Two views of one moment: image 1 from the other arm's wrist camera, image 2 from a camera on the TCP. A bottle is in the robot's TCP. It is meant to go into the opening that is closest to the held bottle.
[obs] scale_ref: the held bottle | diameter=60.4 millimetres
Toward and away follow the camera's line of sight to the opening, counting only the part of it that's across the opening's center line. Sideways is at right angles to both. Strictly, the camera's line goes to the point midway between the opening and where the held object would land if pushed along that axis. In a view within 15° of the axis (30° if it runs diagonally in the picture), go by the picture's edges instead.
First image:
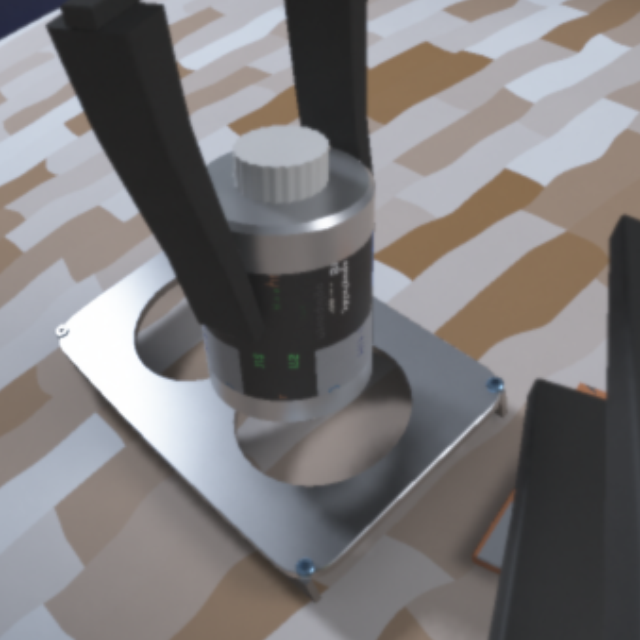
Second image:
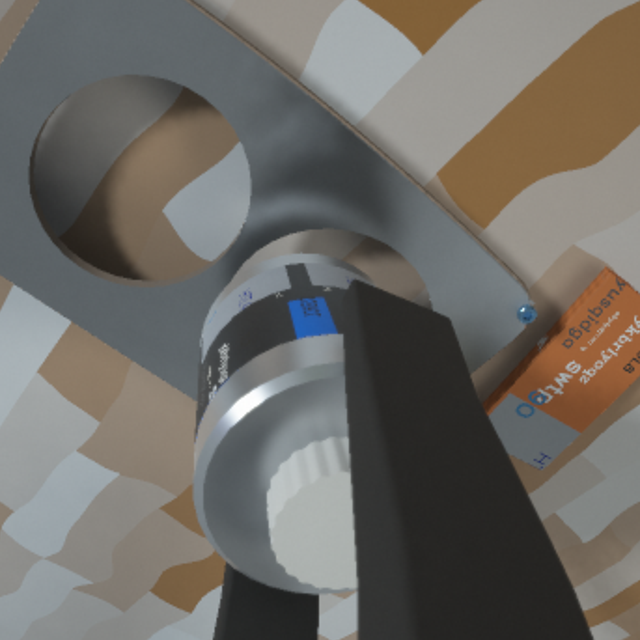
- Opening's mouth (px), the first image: (321, 407)
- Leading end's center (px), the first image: (290, 368)
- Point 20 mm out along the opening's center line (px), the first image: (309, 372)
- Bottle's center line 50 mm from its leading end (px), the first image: (283, 251)
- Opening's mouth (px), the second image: (327, 325)
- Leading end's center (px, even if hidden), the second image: (300, 346)
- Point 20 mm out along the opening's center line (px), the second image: (327, 360)
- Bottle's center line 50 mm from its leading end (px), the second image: (322, 432)
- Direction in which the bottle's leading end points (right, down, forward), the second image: [-0.14, -0.52, 0.84]
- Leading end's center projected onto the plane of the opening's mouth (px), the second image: (302, 315)
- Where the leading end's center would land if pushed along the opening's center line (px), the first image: (301, 400)
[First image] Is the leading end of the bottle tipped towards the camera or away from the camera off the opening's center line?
Towards
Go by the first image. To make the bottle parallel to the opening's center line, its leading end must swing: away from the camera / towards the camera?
Away
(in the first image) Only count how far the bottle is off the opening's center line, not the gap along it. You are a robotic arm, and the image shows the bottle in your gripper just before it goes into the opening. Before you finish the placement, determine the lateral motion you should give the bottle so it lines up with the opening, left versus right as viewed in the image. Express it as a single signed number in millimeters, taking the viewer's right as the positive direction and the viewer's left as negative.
+6 mm
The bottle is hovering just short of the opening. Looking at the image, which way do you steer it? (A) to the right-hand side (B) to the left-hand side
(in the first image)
A
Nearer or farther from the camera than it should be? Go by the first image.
farther
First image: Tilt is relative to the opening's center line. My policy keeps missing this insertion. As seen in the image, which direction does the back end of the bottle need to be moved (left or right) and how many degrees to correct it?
Left, 11 degrees
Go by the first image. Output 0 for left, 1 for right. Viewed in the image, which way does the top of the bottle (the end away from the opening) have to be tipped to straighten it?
0
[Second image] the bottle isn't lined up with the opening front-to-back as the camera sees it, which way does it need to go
back, away from the camera
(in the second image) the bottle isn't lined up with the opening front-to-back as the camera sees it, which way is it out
forward, toward the camera
